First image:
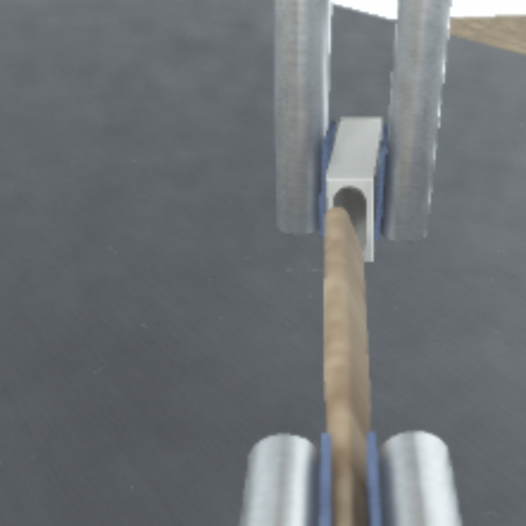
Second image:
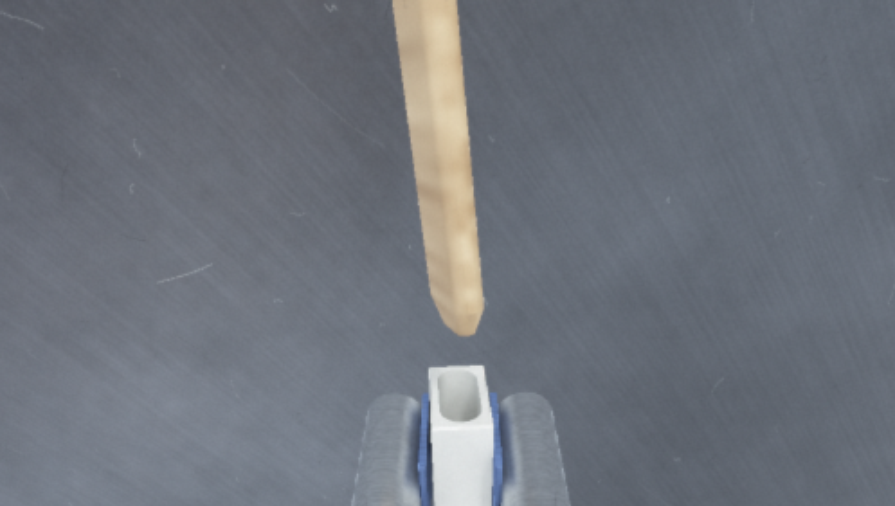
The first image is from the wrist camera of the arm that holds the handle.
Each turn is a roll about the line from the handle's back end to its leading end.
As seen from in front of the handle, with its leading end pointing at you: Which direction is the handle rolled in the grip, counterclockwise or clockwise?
Clockwise

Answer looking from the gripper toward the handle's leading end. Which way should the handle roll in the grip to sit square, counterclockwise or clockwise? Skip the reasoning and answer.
Clockwise
